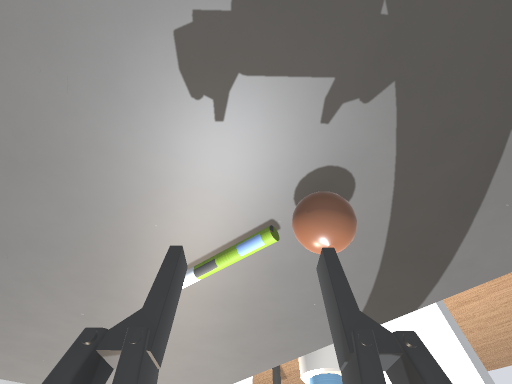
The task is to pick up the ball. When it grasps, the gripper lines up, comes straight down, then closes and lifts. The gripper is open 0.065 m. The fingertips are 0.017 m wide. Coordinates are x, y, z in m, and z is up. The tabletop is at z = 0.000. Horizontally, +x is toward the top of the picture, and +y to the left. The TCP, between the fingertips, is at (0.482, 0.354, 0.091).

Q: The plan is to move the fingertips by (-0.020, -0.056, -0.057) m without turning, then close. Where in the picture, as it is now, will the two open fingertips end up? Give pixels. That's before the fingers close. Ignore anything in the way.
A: (286, 210) and (376, 211)

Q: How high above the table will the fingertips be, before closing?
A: 0.033 m

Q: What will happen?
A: It slips out of the fingers as they lift.

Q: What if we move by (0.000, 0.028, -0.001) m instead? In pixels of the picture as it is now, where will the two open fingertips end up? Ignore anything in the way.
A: (128, 255) and (261, 256)

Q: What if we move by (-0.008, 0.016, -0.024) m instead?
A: (169, 232) and (280, 233)

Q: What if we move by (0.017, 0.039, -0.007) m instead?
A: (99, 221) and (239, 223)

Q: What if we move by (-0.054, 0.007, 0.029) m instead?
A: (178, 366) and (301, 367)
